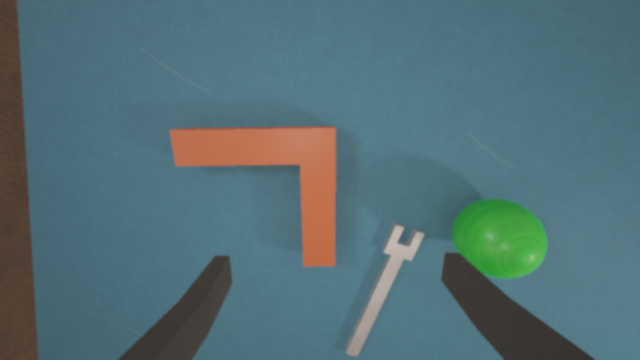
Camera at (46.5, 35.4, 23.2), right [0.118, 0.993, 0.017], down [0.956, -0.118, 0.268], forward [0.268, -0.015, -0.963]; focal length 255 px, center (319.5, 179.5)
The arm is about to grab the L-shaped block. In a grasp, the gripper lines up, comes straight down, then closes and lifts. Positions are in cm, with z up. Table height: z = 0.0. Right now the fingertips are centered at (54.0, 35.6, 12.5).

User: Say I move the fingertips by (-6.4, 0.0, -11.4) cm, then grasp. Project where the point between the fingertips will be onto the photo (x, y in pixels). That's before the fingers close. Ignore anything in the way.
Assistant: (319, 121)

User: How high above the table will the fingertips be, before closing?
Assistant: 1.2 cm

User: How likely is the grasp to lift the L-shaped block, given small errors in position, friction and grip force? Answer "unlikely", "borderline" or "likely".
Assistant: unlikely
